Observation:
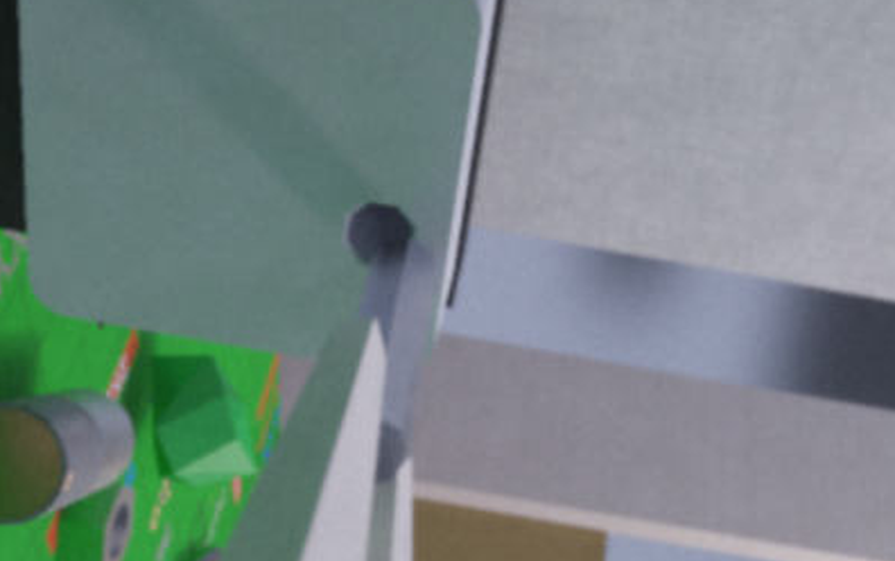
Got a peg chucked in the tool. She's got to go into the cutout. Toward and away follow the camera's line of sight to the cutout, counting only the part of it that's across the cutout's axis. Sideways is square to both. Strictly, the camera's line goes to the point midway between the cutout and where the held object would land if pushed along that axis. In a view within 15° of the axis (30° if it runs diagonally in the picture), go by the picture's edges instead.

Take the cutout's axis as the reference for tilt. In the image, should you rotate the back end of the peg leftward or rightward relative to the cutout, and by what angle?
Leftward, 3°
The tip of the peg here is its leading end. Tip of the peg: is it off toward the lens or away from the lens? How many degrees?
Away from the lens, 2°
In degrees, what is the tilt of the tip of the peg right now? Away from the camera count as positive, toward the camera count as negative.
+2°
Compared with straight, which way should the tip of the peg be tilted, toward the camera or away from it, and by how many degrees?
Toward the camera, 2°
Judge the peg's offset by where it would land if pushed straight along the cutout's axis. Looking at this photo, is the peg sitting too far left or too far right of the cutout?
It's sitting too far right.
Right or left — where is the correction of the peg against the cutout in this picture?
Left
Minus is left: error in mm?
5.3 mm
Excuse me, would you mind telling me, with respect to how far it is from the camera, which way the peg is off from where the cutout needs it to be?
Too far from the camera
